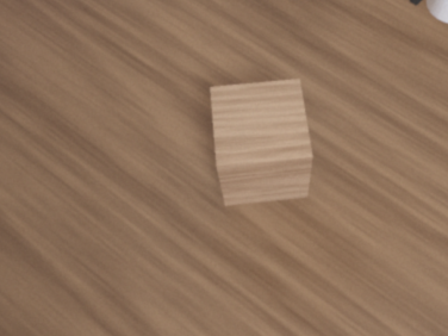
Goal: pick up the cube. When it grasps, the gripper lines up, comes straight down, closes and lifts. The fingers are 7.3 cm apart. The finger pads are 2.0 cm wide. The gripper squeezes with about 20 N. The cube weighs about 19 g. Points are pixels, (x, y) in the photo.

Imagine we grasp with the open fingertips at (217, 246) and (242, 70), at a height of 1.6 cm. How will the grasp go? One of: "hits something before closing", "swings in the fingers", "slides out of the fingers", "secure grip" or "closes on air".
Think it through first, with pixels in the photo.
Way in: clear.
The fingers overlap it by 1.6 cm from their tips.
Width at the pads: 3.3 cm
Once gripped, the pads press on it about 5° from head-on.
Weight: about 19 g
Center of mass: (261, 144), 1.1 cm horizontally from the middle of where it's gripped
The pads can hold that.
Answer: secure grip
